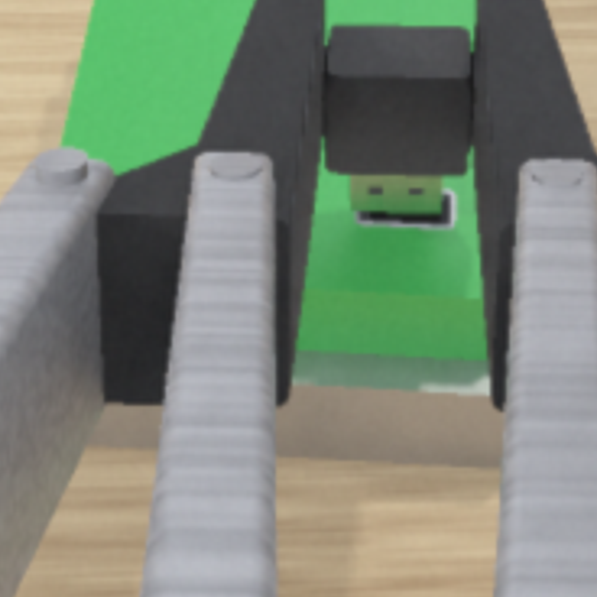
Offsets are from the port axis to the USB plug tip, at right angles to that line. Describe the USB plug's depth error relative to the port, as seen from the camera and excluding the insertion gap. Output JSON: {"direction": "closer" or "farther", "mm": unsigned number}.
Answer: {"direction": "closer", "mm": 1.7}
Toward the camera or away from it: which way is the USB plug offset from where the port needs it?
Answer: Toward
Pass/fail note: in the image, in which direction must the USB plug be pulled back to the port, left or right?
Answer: Right
